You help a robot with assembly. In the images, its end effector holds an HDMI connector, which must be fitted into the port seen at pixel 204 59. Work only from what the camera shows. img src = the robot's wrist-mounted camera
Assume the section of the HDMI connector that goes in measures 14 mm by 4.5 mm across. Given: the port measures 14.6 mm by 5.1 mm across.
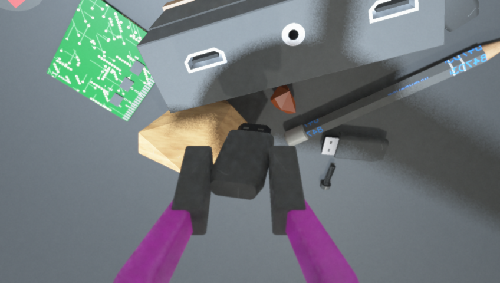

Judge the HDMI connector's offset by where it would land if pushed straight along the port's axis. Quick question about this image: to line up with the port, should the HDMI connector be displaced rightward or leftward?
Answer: It should be displaced leftward.

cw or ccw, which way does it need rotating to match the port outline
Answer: ccw

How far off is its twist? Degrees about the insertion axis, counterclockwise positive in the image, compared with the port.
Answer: -17.1

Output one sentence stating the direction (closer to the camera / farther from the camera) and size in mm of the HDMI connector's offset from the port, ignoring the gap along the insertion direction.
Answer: The HDMI connector is 22.3 mm farther from the camera.

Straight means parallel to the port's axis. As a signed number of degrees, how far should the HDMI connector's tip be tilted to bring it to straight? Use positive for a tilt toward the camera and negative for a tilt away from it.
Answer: +2.6°

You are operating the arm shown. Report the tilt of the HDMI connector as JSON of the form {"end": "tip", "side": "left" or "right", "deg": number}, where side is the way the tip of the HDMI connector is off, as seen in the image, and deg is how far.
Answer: {"end": "tip", "side": "right", "deg": 8.8}
